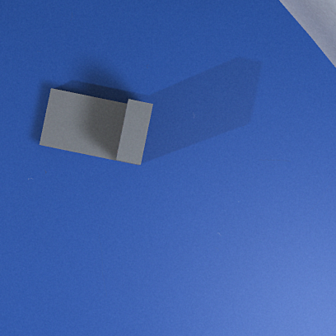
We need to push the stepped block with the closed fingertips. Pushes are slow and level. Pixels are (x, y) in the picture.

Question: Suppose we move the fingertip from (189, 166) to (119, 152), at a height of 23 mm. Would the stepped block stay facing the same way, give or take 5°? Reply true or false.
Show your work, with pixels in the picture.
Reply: In the picture, it goes mostly left.
The center of mass is at (112, 129).
The push's line passes below the center of mass.
Pushing left, below the center of mass, turns it clockwise.
Answer: false
